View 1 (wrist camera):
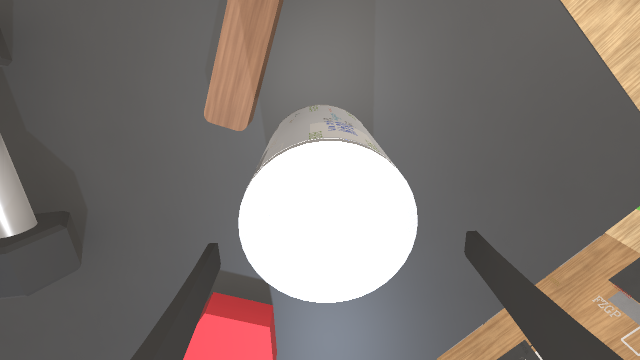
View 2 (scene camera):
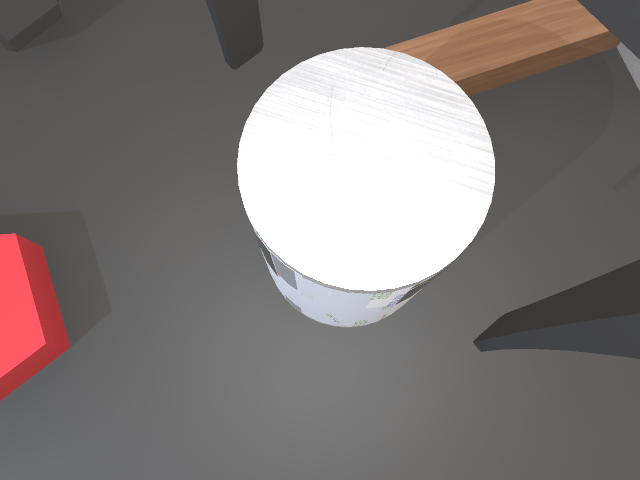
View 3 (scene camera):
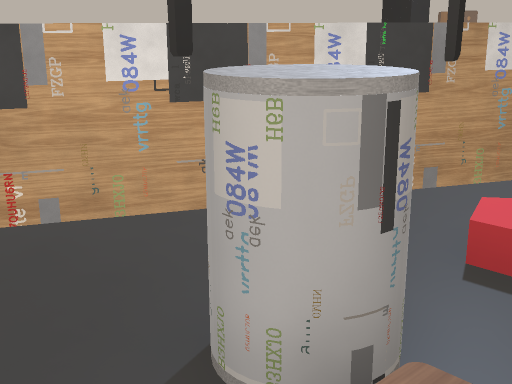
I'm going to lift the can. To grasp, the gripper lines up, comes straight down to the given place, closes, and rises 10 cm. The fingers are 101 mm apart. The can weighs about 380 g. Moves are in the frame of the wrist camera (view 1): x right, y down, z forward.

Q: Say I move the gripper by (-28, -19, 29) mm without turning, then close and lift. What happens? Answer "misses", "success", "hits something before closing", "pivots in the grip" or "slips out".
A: hits something before closing

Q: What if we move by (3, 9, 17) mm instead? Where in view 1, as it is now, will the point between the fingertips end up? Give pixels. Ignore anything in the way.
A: (346, 261)

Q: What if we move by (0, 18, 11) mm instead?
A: (341, 284)

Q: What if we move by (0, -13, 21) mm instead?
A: (339, 210)

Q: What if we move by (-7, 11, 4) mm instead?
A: (325, 272)
